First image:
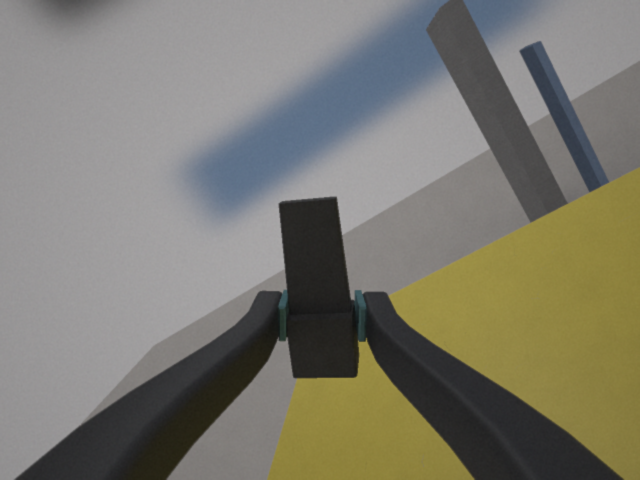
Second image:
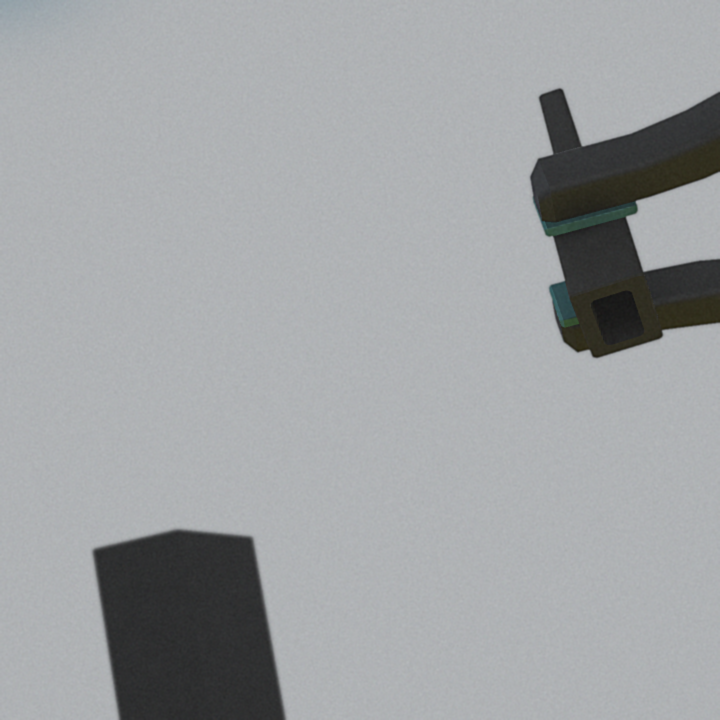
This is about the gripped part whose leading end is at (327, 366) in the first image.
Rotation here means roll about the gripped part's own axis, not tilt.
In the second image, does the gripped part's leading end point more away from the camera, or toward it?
Toward

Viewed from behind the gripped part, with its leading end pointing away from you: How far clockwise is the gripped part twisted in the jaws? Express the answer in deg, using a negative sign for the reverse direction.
+8

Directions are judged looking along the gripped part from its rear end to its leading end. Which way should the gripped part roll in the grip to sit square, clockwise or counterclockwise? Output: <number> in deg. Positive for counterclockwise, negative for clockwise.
+8

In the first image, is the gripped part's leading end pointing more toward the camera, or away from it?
Away

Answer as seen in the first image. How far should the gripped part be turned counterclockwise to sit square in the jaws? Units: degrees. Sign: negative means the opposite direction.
+8

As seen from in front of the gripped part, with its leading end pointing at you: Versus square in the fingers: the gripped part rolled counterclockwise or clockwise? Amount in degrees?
8° counterclockwise
